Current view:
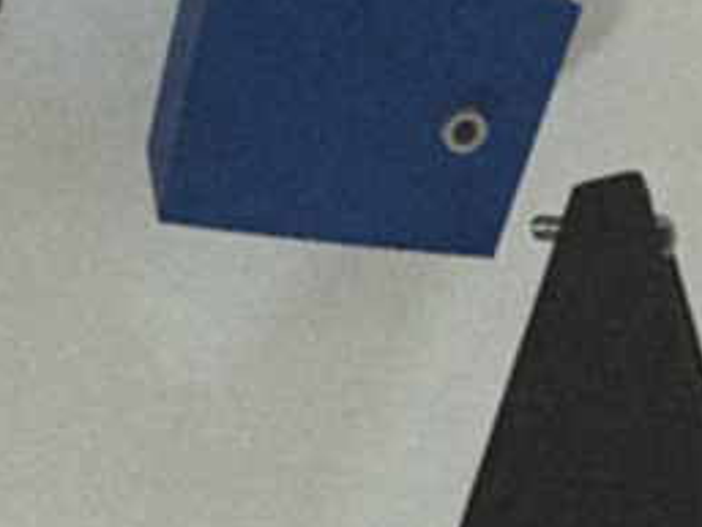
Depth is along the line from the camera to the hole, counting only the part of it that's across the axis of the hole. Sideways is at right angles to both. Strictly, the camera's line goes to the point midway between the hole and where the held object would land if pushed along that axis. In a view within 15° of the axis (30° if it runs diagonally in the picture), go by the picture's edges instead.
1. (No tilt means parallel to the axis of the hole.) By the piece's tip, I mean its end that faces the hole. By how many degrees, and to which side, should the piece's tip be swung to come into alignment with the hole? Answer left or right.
27 degrees, right

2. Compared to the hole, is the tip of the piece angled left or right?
Left.

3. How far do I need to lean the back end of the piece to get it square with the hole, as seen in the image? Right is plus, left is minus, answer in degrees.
-27°

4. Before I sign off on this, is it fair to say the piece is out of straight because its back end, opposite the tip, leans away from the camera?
No

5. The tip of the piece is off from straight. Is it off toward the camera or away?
away
